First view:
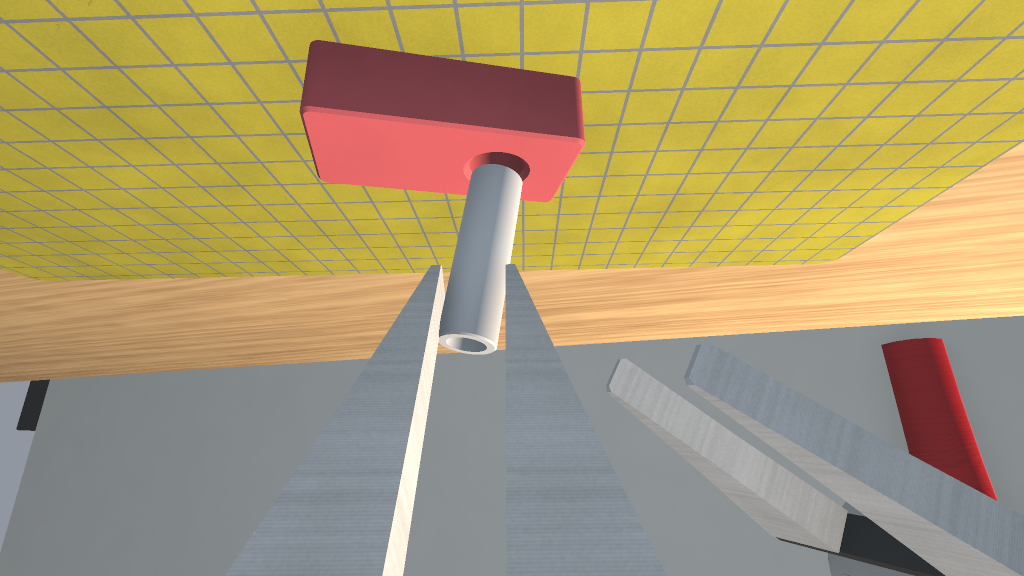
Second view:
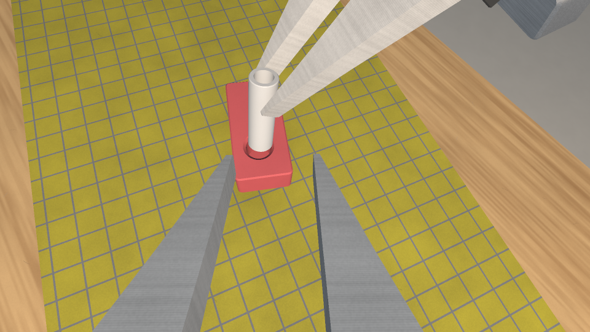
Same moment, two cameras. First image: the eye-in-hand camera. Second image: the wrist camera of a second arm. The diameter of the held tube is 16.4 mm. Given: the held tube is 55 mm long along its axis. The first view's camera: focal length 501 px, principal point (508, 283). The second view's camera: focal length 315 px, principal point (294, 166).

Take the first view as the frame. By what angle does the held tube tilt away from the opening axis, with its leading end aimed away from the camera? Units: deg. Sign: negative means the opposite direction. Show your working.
If it were straight, the held tube would be seen about 59° from end-on
It's seen about 53° from end-on
Its tail end leans 59 - 53 = 6° nearer to the camera, so its leading end points further from the camera
So: +6
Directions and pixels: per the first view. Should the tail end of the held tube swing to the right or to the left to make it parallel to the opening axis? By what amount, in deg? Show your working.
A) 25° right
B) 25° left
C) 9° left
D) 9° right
Leading end at (496, 181)
50 mm back along its center line: (469, 327)
If it were straight, that would be at (497, 335)
The difference has a component of 27.2 px to the left
At about 3.6 px/mm, that's 27.2 / 3.6 = 7.6 mm
Its tail end leans asin(7.6 / 50) = 9° that way, so its leading end points to the right
So: D
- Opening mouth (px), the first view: (496, 171)
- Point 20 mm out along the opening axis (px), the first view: (496, 227)
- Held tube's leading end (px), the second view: (260, 142)
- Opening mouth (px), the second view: (258, 145)
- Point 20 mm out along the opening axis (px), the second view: (257, 130)
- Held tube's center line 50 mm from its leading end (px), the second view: (263, 83)
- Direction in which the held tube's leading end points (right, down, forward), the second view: [-0.12, 0.57, 0.81]
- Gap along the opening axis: 4.5 mm
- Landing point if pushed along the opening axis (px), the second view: (260, 145)
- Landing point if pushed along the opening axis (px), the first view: (496, 168)
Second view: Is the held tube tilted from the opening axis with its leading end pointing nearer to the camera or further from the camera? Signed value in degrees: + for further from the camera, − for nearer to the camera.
-10
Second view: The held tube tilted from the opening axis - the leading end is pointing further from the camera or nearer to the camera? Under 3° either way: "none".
Nearer
